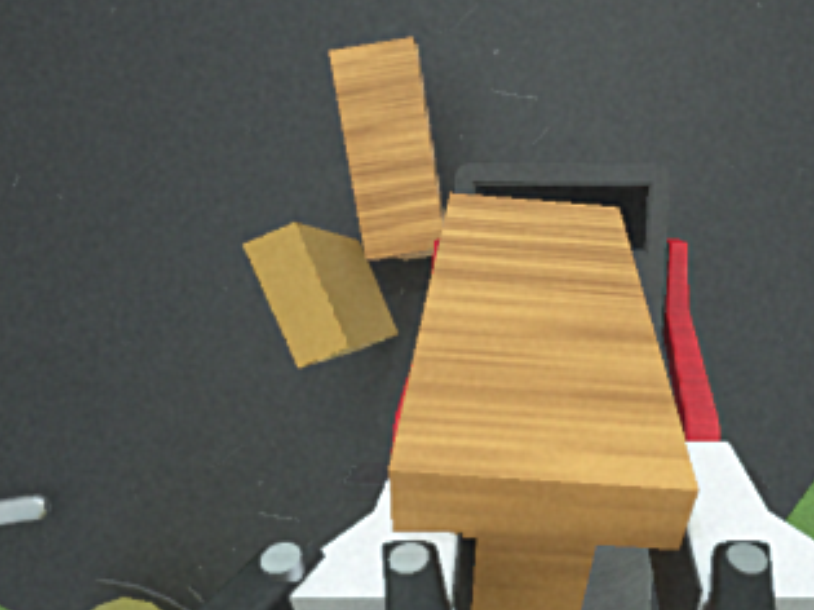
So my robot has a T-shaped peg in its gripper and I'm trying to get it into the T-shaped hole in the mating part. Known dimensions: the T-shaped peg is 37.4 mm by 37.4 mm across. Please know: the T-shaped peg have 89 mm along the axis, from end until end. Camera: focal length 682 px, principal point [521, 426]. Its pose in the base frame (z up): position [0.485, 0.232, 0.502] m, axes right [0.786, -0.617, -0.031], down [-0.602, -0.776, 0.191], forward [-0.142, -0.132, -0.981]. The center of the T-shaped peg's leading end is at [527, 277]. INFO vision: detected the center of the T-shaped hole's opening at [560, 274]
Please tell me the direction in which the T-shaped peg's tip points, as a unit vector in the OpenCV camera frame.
[0.00, -0.63, 0.78]

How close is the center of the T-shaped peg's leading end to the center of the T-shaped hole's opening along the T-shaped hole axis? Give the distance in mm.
Hard to tell when looking along the axis: roughly 0 to 12 mm. A side view would settle it.

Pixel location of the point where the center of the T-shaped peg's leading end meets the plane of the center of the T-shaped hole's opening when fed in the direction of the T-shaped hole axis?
[527, 274]

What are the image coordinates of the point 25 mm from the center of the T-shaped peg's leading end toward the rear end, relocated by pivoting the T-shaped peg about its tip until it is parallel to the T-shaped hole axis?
[524, 288]

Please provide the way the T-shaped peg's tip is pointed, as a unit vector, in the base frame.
[0.27, 0.39, -0.88]

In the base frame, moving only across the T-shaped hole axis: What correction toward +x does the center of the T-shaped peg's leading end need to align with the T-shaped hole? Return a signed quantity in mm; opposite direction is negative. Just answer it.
6.4

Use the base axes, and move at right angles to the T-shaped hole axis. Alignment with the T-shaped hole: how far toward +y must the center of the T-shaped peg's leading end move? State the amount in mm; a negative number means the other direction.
-4.9

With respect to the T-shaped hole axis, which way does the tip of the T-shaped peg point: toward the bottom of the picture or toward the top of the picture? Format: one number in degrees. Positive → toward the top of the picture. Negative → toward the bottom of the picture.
22

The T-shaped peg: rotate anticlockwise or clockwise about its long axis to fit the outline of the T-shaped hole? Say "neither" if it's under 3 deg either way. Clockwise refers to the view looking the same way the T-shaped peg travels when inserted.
anticlockwise

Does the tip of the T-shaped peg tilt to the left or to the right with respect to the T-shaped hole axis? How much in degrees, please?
left, 2 deg

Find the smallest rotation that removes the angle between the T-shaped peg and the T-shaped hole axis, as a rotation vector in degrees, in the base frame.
[-18, 12, 0]

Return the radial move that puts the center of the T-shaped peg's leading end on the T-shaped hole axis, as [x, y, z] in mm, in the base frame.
[6.4, -4.9, 0.0]

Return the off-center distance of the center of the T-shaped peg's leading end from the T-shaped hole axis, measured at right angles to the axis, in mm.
8.0 mm
